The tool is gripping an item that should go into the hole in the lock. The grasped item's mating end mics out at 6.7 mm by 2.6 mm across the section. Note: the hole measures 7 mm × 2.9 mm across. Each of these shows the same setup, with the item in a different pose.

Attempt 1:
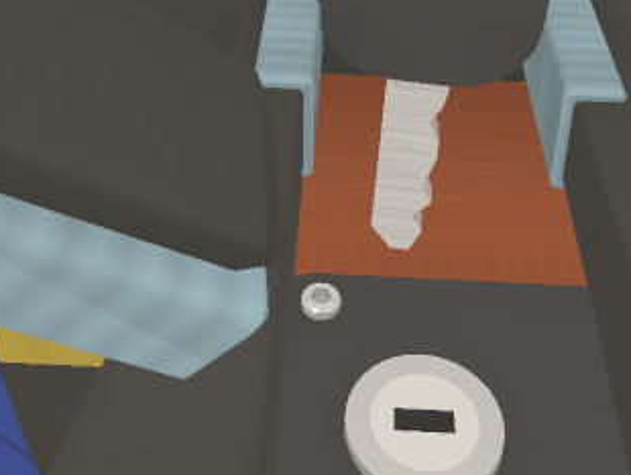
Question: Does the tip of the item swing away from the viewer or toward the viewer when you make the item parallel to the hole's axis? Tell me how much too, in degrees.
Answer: 3 deg toward
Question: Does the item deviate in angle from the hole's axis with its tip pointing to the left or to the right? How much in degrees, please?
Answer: 3 deg left
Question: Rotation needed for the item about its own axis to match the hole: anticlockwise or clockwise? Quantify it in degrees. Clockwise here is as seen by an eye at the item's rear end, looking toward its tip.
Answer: 4 deg anticlockwise
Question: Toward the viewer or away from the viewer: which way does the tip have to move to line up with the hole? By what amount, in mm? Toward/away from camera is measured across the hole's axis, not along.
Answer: 6 mm toward
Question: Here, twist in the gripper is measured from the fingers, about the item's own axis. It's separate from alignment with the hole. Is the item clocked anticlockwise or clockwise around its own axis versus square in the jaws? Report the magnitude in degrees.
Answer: 4 deg clockwise

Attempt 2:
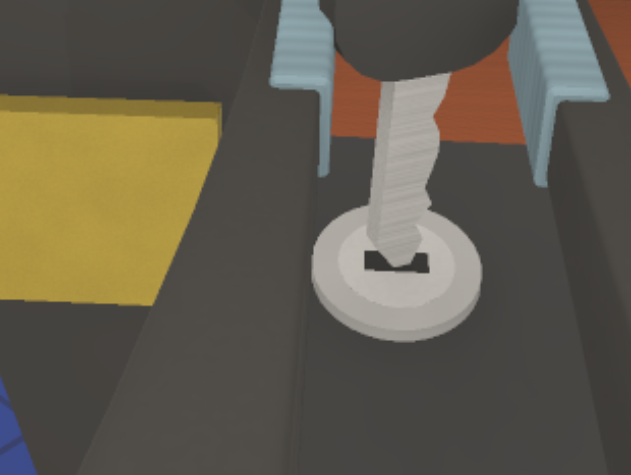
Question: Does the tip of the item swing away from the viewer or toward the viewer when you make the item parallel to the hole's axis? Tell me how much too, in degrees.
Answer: 5 deg away
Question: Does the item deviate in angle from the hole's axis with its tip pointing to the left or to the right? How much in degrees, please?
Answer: 2 deg left
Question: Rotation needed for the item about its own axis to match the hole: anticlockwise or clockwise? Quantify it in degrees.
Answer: 26 deg clockwise
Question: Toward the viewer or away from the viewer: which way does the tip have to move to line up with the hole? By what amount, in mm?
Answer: 0 mm
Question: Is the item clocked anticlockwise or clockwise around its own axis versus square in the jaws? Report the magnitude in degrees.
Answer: 26 deg anticlockwise

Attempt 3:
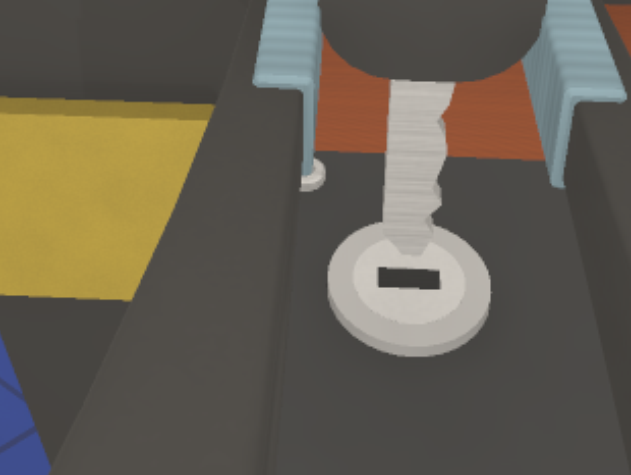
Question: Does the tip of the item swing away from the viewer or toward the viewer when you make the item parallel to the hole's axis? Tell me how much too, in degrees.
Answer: 0 deg
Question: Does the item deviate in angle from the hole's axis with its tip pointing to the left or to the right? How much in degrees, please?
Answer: 0 deg
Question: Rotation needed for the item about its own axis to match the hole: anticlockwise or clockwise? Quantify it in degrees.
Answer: 0 deg
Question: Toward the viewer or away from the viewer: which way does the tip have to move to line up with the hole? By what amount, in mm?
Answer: 0 mm
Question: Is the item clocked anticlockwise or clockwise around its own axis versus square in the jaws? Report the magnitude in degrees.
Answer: 0 deg

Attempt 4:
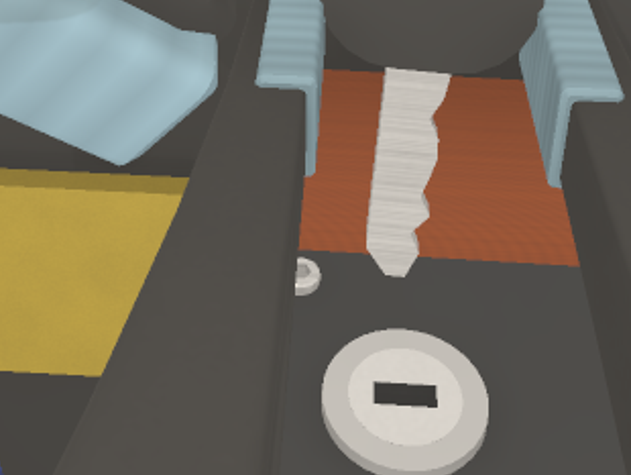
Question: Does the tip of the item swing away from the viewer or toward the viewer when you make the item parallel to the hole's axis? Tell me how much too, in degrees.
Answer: 9 deg away
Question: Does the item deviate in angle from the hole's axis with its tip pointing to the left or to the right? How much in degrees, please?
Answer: 2 deg left
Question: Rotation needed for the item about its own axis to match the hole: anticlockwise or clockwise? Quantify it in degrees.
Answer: 0 deg
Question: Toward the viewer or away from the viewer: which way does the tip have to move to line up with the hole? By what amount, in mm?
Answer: 2 mm toward
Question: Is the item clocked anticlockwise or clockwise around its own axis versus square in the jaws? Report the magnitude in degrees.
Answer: 0 deg

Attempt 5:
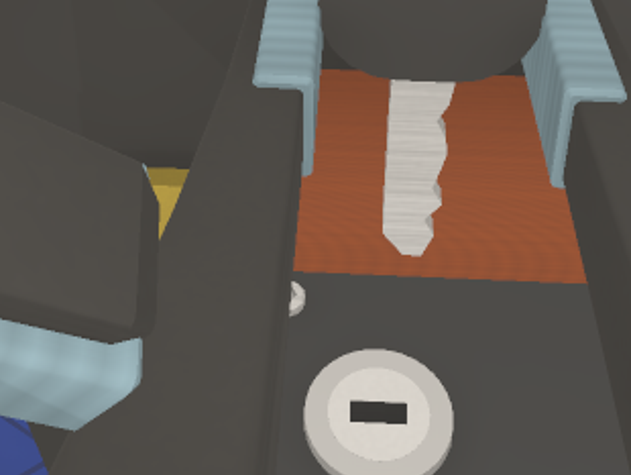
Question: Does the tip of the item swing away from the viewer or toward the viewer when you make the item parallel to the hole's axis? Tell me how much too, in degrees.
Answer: 1 deg away
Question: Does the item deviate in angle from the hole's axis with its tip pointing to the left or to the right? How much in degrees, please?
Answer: 0 deg
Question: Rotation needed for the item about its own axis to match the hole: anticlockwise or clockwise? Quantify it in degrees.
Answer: 0 deg
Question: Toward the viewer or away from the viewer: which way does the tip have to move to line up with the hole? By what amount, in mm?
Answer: 0 mm
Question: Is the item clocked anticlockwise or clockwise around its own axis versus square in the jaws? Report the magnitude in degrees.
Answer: 0 deg

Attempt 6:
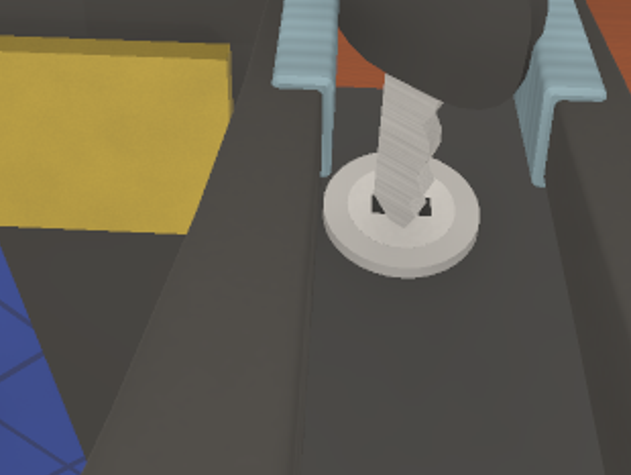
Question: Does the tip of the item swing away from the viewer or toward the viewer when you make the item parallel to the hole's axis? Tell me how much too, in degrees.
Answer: 8 deg toward
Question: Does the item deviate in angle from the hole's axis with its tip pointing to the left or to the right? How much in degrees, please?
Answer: 2 deg left
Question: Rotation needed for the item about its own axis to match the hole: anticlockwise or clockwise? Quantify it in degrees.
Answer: 32 deg anticlockwise
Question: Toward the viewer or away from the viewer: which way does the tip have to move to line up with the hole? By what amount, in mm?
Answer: 2 mm away
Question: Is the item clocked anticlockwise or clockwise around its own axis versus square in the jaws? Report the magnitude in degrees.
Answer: 32 deg clockwise

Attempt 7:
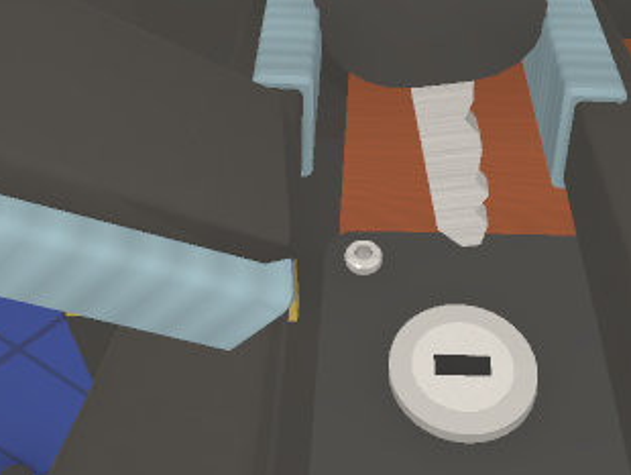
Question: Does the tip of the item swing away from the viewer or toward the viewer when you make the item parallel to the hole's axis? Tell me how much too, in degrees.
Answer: 2 deg toward
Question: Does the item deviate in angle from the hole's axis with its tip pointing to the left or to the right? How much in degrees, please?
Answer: 9 deg right
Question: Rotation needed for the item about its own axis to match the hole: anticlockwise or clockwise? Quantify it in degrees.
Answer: 1 deg clockwise
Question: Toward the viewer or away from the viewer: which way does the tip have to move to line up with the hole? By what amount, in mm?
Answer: 1 mm away
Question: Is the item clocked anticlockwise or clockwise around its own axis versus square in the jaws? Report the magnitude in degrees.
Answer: 0 deg

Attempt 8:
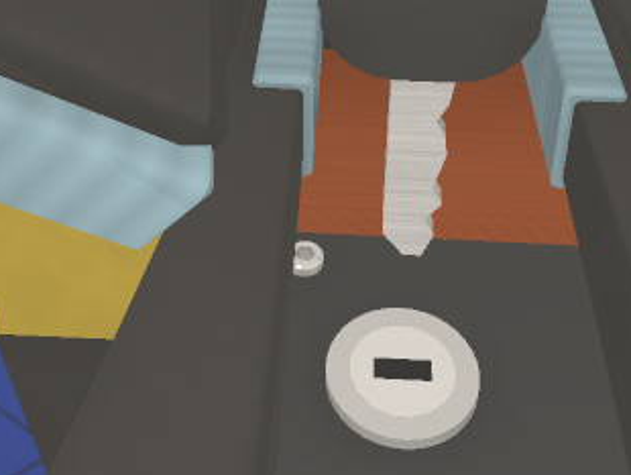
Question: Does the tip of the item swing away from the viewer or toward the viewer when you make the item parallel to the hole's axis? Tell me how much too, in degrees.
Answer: 0 deg
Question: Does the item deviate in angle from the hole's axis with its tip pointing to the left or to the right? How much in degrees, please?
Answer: 0 deg
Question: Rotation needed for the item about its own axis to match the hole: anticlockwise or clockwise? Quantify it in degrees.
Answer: 0 deg
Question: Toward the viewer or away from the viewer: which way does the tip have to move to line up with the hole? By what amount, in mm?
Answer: 0 mm
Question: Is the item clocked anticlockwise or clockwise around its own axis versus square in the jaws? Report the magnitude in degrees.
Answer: 0 deg
